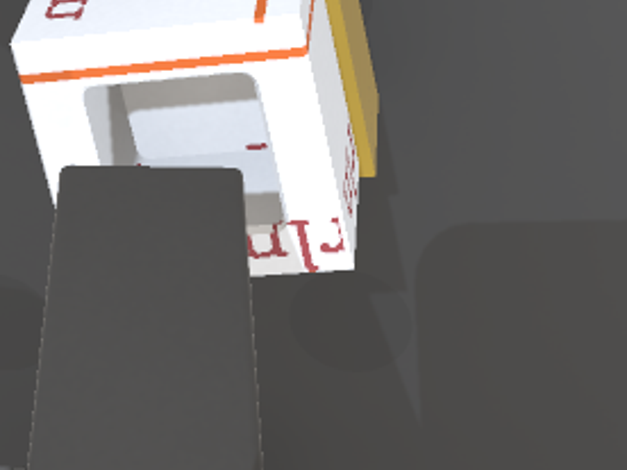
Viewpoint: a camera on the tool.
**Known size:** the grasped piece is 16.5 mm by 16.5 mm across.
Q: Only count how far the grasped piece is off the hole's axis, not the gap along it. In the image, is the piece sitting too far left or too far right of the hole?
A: Left

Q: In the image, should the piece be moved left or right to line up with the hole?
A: Right

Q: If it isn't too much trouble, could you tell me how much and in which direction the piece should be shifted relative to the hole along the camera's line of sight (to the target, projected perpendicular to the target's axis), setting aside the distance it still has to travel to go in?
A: 0.9 mm toward the camera

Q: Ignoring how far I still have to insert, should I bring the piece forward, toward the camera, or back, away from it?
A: I should bring it forward.

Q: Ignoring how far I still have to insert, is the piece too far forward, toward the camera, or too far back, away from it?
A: It's too far back.

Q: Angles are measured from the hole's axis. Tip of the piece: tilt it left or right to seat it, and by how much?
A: Right by 9°

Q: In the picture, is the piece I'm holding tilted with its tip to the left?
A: Yes

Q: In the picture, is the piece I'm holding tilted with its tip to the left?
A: Yes

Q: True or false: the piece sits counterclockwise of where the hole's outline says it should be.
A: False.
